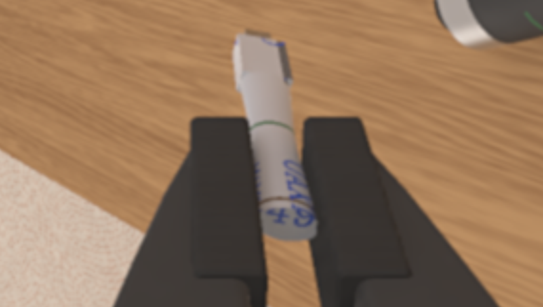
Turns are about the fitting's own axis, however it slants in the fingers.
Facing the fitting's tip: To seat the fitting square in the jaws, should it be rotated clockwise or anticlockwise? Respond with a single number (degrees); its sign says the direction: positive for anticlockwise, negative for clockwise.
-12

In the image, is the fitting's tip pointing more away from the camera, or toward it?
Away

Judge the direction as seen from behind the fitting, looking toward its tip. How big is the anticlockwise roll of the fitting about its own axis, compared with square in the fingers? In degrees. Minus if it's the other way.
-12
